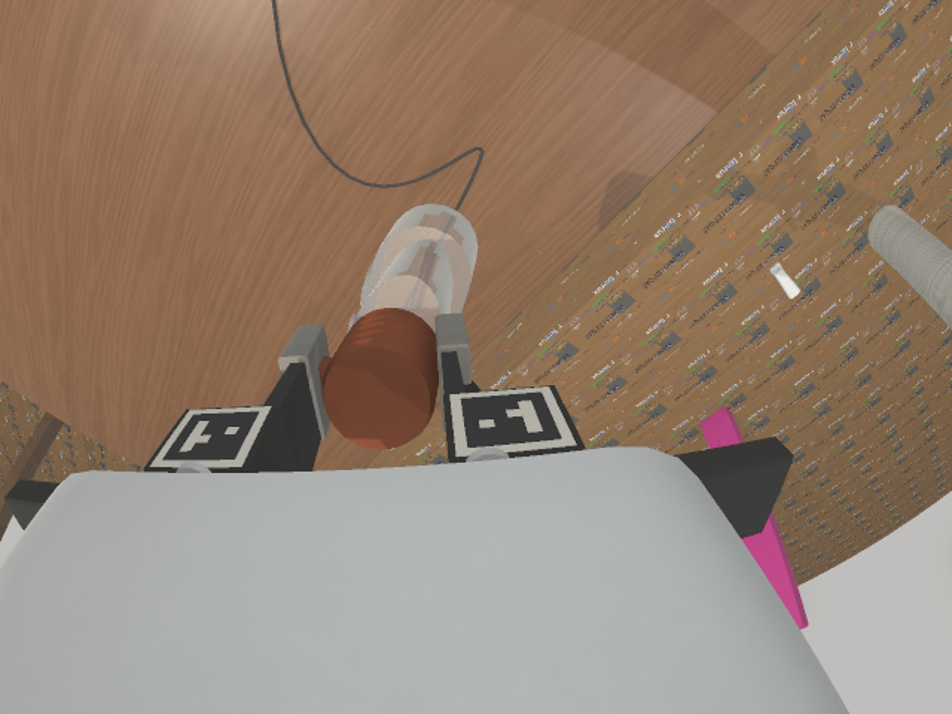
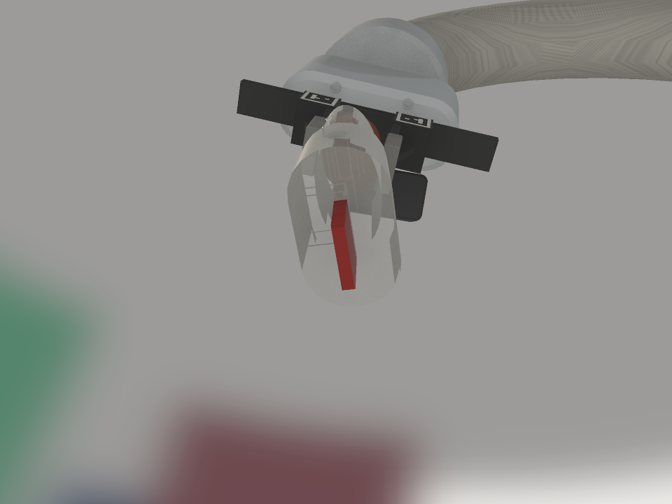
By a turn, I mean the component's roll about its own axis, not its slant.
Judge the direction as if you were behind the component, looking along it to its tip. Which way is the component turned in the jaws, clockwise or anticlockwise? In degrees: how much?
19 degrees clockwise
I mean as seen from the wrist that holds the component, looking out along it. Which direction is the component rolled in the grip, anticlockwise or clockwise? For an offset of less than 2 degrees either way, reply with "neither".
Clockwise
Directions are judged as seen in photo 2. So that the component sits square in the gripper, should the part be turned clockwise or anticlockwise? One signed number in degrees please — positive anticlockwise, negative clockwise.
-19
